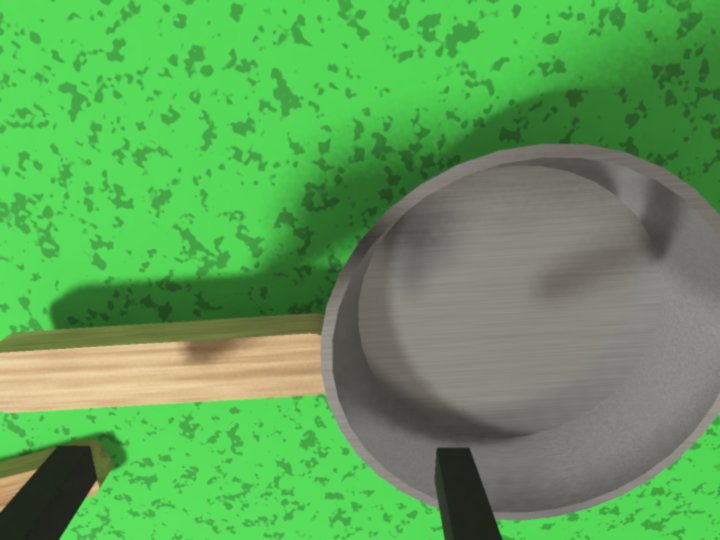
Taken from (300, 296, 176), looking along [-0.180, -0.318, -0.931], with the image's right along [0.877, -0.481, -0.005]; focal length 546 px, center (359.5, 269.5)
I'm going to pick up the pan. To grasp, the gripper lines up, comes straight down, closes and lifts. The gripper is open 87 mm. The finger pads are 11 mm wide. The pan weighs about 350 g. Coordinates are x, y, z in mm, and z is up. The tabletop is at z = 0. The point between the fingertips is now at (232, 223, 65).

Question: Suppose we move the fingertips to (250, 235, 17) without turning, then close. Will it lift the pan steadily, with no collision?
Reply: No.
